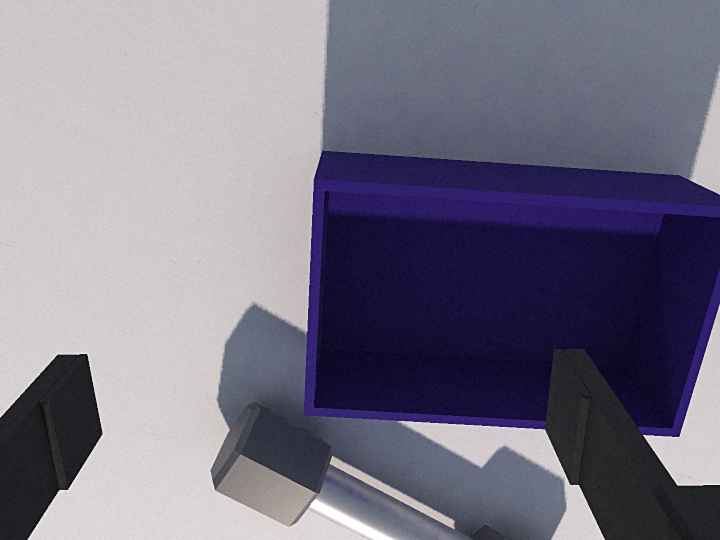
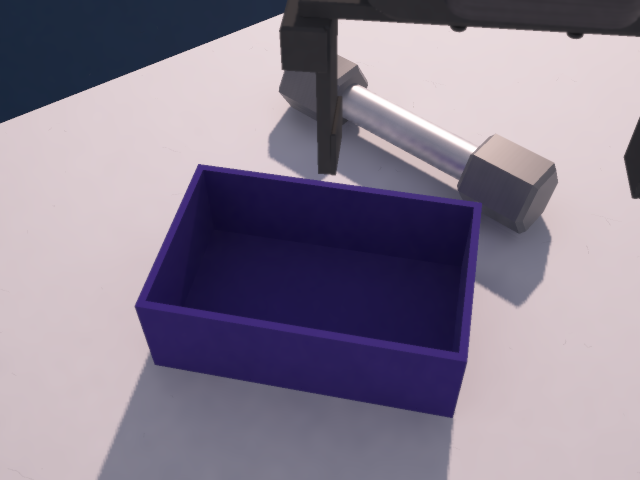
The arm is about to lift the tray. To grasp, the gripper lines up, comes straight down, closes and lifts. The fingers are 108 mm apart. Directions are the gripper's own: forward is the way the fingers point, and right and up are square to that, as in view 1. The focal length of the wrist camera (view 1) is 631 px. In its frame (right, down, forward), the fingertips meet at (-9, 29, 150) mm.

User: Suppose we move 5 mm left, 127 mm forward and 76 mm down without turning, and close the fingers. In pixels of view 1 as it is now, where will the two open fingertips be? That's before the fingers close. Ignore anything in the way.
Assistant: (216, 385) and (446, 382)

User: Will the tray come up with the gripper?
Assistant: No

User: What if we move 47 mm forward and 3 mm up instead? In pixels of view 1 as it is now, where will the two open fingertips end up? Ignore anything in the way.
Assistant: (153, 301) and (507, 297)

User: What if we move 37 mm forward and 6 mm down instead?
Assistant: (147, 344) and (512, 340)
